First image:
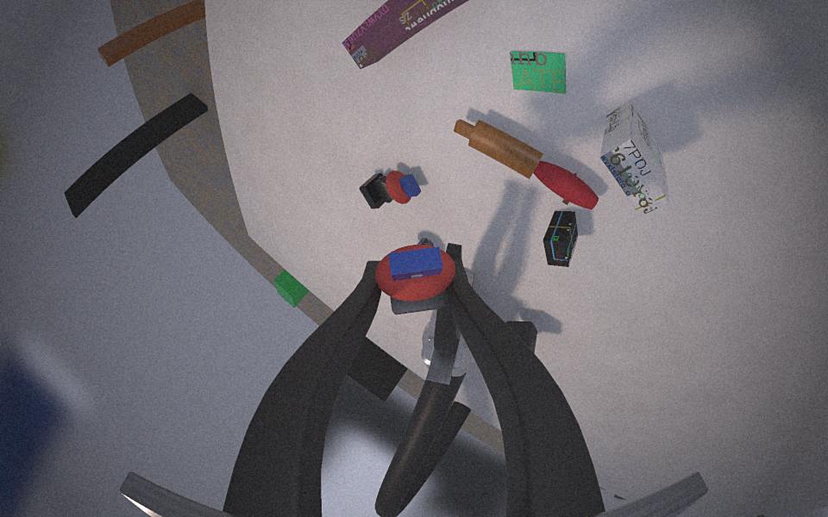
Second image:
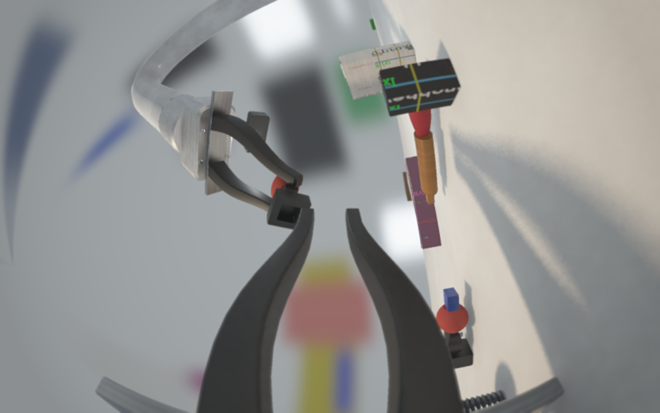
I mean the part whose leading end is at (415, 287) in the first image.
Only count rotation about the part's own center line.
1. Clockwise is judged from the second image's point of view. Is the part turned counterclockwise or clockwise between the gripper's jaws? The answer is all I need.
Clockwise
